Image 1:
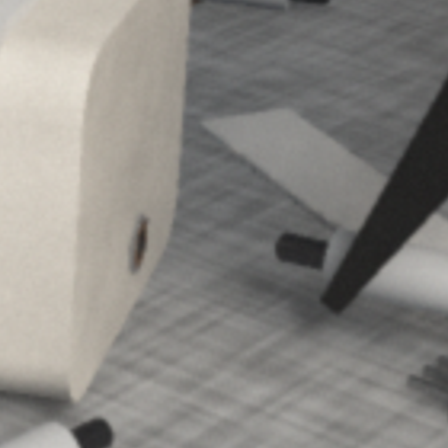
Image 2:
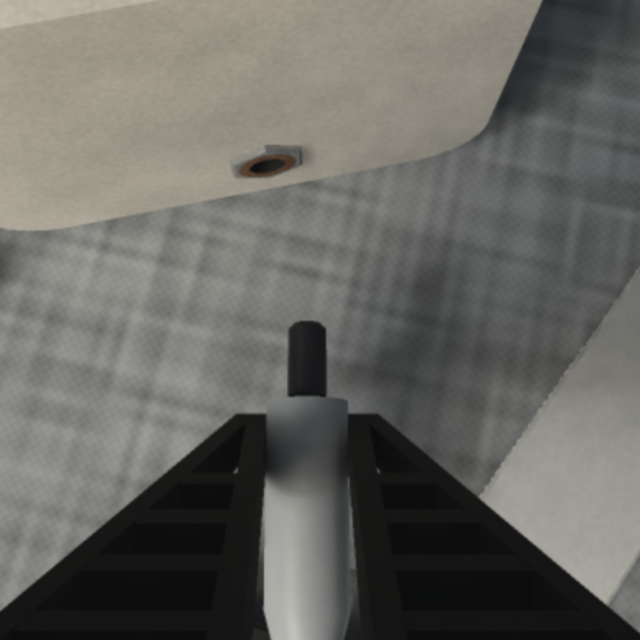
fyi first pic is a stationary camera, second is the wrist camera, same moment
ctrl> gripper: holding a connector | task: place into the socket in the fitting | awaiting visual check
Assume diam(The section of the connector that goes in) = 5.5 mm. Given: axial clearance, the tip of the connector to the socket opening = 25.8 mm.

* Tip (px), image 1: (278, 245)
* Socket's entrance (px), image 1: (140, 244)
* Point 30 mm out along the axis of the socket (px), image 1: (299, 266)
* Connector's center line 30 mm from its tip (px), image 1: (431, 280)
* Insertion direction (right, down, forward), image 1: [-0.99, -0.12, 0.10]
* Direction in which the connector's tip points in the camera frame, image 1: [-0.94, -0.17, 0.29]
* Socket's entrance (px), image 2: (267, 166)
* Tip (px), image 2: (307, 323)
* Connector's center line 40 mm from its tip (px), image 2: (307, 628)
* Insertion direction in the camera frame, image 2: [-0.20, -0.93, 0.30]
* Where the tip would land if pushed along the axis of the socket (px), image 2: (273, 157)
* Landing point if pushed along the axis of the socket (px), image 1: (143, 226)
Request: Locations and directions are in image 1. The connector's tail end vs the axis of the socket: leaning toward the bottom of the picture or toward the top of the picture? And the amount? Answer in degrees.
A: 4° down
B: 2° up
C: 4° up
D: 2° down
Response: A
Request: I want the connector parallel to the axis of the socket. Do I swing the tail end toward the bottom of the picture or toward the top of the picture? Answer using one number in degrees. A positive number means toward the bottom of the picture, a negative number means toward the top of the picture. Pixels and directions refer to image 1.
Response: -4
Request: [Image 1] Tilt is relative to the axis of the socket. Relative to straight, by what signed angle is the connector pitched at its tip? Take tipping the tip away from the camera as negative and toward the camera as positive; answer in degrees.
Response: -11°
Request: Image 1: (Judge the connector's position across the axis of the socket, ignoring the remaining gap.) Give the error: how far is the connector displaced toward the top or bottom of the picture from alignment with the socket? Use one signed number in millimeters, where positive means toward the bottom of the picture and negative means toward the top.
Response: -3 mm
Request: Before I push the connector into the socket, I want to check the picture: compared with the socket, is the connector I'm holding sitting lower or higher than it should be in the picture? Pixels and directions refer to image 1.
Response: higher
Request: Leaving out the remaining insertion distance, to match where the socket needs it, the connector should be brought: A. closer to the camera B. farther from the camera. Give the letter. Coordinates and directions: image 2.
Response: B
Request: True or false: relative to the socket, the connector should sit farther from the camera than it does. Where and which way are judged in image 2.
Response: True
